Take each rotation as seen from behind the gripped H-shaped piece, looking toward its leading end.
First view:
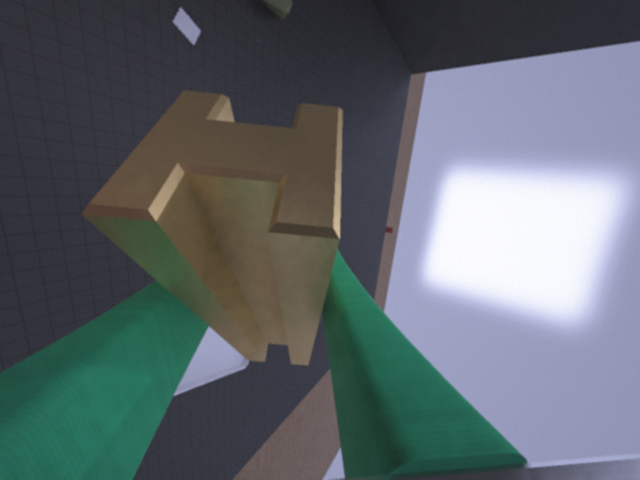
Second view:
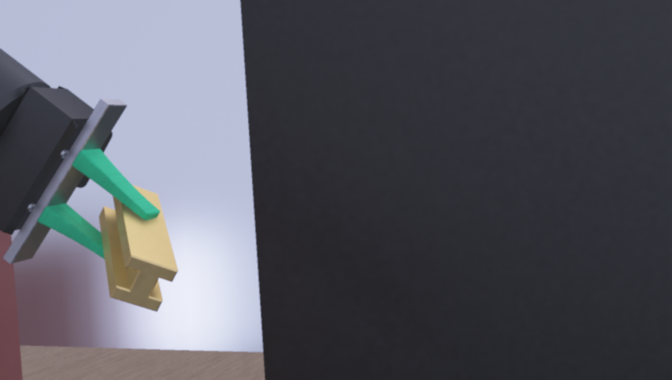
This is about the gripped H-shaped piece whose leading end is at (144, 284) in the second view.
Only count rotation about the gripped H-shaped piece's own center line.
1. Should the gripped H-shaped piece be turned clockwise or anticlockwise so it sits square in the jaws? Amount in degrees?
6.4° anticlockwise
